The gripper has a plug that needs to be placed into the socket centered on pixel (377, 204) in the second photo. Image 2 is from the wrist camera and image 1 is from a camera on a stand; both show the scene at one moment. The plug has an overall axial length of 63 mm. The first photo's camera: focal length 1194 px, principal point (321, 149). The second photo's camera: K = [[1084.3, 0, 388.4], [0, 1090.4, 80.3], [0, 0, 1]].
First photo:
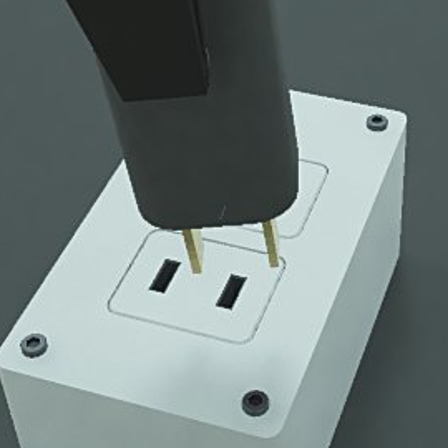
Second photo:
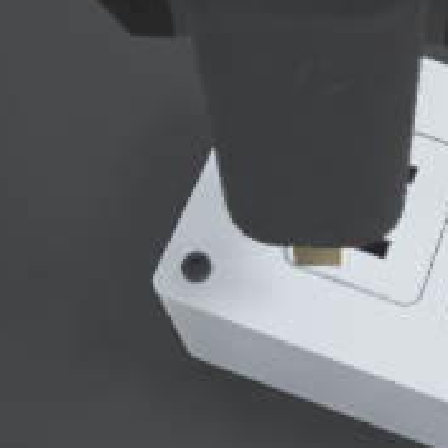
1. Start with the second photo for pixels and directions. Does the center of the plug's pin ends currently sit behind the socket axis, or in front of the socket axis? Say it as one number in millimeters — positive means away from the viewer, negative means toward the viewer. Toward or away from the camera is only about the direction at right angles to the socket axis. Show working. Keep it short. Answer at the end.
The second photo: tip at (320, 218), socket at (377, 204)
The first photo: tip at (237, 257), socket at (198, 283)
Let g be the gap along the axis, d the offset away from the second photo's camera, and s the offset to the right in the second photo
s ≈ -8.2 mm
In the second photo it looks -2.7 mm out along the axis: 0.35 g + 0.94 d + 0.07 s = -2.7
In the first photo it looks 3.4 mm out along the axis: 0.67 g + 0.1 d + 0.73 s = 3.4
Solving: g = 15.2 mm, d = -7.9 mm
=> -7.9
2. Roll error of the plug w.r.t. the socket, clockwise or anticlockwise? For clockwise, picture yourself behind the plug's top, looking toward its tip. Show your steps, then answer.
Across its tip, its midline runs from (297, 217) to (343, 219)
Matched to the socket, that would run from (299, 211) to (342, 226)
So it's rolled about 18° anticlockwise
=> anticlockwise
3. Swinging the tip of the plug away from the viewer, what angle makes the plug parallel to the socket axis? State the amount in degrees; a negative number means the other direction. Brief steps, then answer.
Tip at (320, 218)
30 mm back along its center line: (316, 105)
If it were straight, that would be at (317, 128)
The difference has a component of 23.2 px away from the viewer
At about 8.06 px/mm, that's 23.2 / 8.06 = 2.9 mm
Its top leans asin(2.9 / 30) = 6° that way, so its tip points toward the viewer
=> +6
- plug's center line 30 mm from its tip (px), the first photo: (207, 120)
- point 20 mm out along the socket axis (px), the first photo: (189, 203)
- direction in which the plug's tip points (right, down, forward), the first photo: [0.10, 0.74, 0.67]
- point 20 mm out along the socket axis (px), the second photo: (382, 152)
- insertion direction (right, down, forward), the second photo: [-0.04, 0.45, 0.89]
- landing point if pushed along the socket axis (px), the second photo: (321, 253)
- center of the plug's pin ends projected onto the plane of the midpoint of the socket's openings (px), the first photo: (241, 318)
